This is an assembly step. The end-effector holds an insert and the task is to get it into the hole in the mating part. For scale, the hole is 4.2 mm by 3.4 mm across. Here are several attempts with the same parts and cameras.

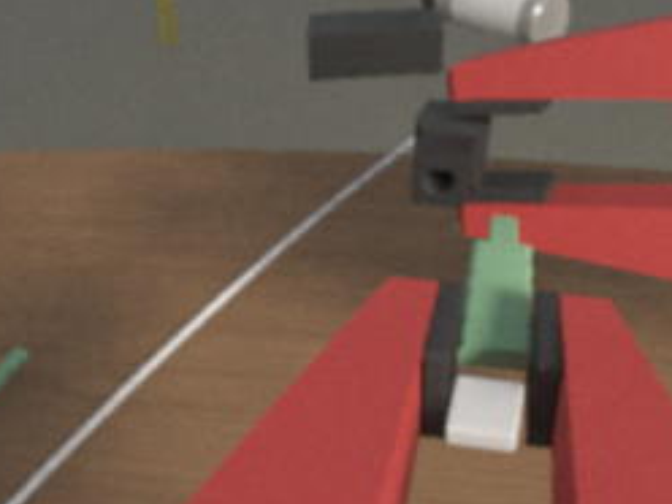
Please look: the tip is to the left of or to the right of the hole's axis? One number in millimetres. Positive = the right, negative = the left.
10
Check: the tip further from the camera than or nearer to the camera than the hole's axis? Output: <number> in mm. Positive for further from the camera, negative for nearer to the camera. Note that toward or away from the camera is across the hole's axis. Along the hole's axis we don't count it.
4
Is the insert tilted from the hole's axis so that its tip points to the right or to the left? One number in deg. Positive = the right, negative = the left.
-1
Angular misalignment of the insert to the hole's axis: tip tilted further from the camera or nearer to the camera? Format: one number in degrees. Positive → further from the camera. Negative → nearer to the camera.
-2
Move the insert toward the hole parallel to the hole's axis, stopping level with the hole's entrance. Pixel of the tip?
(504, 221)

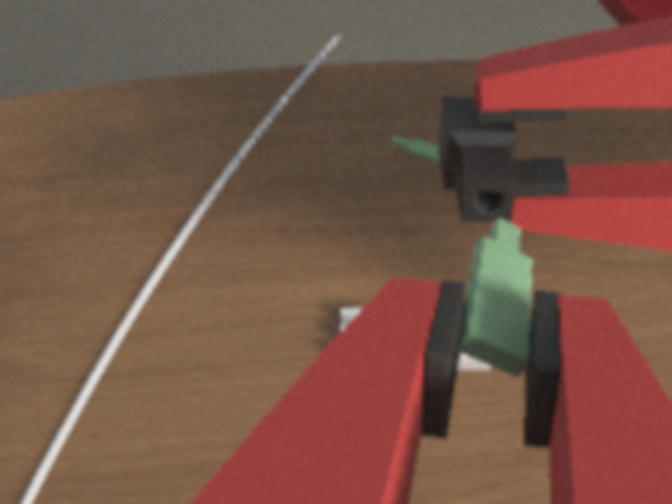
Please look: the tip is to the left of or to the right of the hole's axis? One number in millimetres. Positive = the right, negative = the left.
1
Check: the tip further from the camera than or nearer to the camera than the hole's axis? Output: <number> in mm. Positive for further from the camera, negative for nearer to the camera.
1
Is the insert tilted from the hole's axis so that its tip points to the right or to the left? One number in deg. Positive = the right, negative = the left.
8
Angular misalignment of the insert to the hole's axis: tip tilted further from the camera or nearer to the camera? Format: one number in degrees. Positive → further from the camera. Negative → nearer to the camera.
15
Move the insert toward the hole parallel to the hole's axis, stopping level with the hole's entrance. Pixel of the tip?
(498, 201)

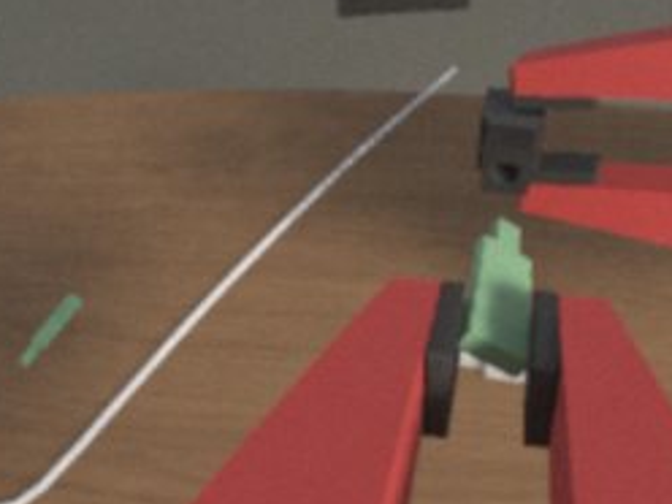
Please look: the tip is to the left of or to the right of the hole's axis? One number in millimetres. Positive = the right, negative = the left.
1
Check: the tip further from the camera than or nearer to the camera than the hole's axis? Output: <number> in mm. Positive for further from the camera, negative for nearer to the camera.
1
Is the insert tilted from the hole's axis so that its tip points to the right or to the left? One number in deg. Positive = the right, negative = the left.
0
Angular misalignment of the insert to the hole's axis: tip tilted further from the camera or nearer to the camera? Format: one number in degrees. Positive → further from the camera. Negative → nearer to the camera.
7
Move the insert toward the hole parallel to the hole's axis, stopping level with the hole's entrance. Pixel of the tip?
(511, 180)

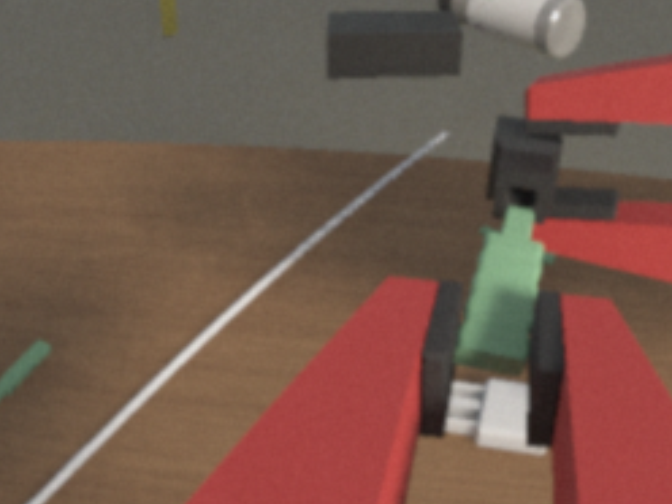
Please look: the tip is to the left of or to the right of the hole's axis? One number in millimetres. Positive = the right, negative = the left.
0
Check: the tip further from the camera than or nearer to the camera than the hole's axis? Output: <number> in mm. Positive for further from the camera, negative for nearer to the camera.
1
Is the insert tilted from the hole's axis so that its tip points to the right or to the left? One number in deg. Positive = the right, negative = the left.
4
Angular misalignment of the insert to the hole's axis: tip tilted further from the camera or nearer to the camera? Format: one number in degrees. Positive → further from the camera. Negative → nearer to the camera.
-5
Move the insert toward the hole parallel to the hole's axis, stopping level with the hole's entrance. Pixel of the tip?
(520, 204)

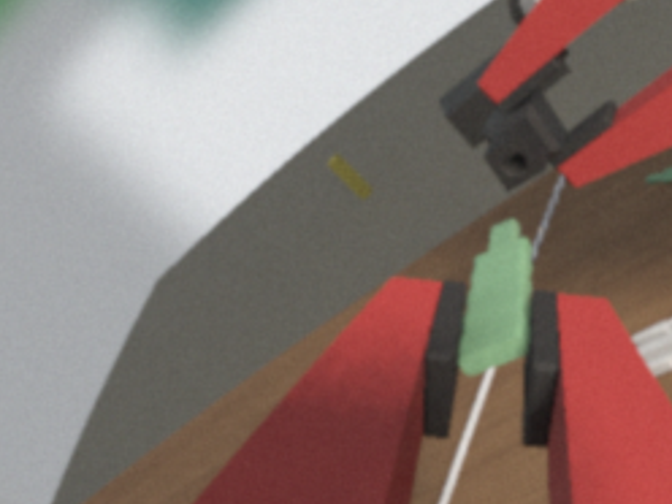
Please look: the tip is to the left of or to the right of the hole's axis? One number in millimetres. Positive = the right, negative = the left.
2
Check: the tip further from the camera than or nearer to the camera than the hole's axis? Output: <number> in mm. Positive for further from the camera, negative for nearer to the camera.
0
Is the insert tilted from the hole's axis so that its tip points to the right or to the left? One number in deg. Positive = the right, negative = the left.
-4
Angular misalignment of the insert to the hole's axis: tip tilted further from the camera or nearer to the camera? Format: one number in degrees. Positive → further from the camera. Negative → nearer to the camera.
5
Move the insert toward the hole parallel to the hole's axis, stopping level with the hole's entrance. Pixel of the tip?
(524, 167)
